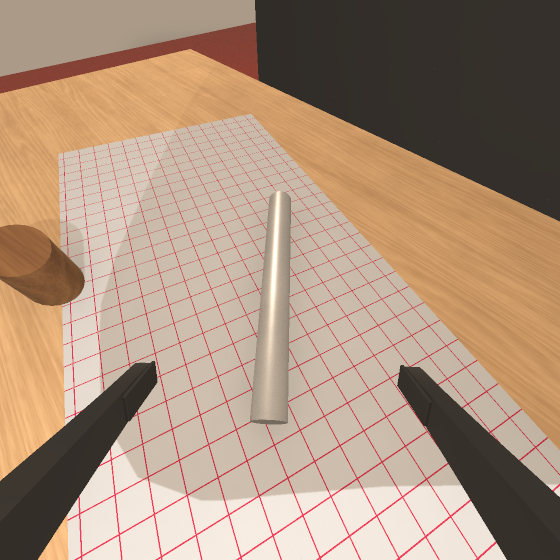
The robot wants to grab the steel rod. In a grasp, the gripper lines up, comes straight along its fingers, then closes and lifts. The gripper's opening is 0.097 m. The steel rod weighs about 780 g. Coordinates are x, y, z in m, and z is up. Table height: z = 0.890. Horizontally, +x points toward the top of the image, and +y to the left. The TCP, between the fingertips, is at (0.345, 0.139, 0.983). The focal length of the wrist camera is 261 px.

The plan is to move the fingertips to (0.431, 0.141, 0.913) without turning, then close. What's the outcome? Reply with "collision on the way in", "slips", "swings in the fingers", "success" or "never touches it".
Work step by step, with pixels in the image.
Open fingertips: (214, 286) and (334, 288)
Their height above the table: 0.023 m
Way in: clear.
The fingers overlap it by 0.007 m from their tips.
They meet a corner or a slope.
That's too steep for friction to hold.
Answer: slips
